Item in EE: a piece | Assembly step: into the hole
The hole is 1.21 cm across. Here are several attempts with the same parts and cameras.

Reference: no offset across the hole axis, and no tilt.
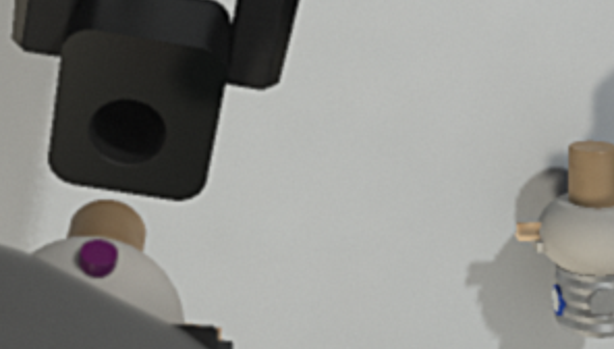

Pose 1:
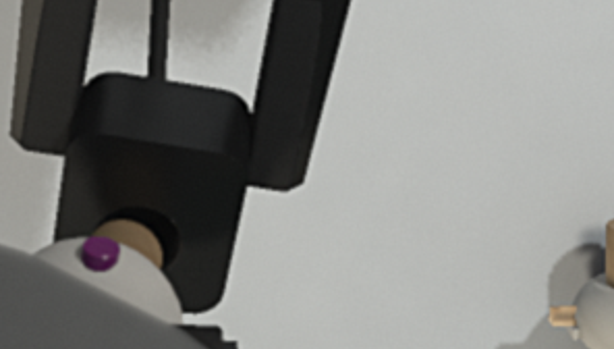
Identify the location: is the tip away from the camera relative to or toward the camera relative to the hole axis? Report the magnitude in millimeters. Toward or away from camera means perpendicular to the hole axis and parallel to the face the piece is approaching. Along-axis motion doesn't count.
Away, 0.4 mm

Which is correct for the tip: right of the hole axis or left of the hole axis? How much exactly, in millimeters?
Left, 1.4 mm

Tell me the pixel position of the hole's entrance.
[137, 242]

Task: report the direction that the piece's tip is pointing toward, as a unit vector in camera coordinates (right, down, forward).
[0.13, -0.28, 0.95]

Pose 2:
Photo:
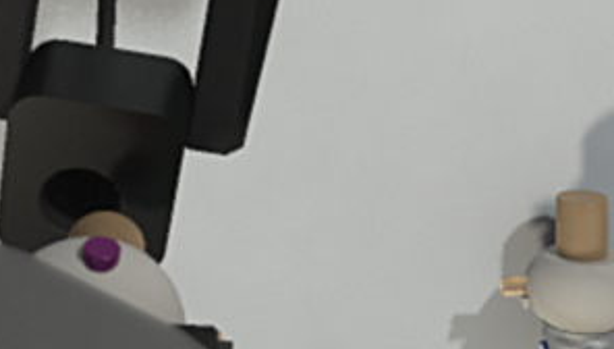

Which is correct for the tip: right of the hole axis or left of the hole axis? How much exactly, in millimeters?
Right, 4.8 mm

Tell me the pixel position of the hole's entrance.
[80, 203]

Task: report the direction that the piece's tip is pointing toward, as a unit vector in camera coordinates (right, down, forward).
[-0.01, -0.34, 0.94]

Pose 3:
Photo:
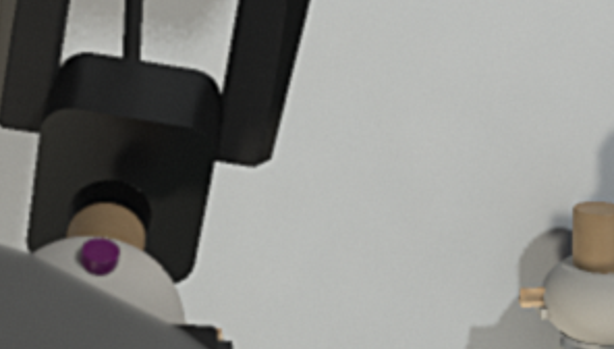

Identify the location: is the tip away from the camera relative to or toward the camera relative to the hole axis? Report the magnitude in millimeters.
Toward, 3.8 mm

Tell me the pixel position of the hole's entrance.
[111, 215]

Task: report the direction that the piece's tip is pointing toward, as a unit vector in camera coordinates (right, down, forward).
[0.00, -0.40, 0.92]
